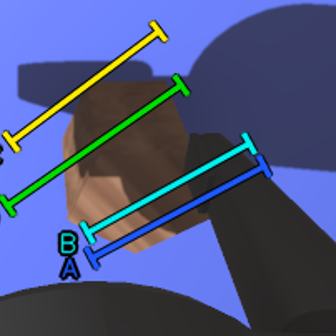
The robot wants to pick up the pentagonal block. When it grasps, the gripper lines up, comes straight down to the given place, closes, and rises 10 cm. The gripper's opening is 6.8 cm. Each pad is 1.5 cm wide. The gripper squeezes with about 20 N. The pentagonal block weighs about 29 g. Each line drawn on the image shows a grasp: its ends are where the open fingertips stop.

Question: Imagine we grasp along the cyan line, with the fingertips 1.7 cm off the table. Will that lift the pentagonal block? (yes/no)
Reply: yes
